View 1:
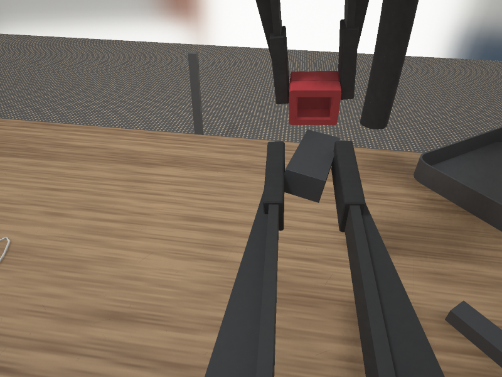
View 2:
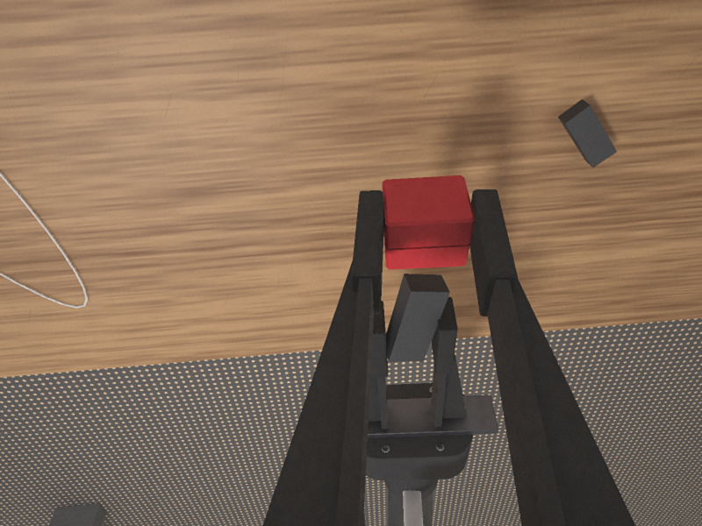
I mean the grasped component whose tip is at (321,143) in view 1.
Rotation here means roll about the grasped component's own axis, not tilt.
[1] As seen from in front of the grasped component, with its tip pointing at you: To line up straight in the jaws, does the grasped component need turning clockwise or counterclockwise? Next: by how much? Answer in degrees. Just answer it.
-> clockwise, 10 degrees

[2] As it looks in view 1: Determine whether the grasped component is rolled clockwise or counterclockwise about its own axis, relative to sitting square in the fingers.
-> clockwise

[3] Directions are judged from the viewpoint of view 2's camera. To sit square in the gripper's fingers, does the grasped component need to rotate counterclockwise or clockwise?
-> clockwise

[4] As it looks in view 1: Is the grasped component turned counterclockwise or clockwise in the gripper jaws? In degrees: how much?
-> clockwise, 10 degrees
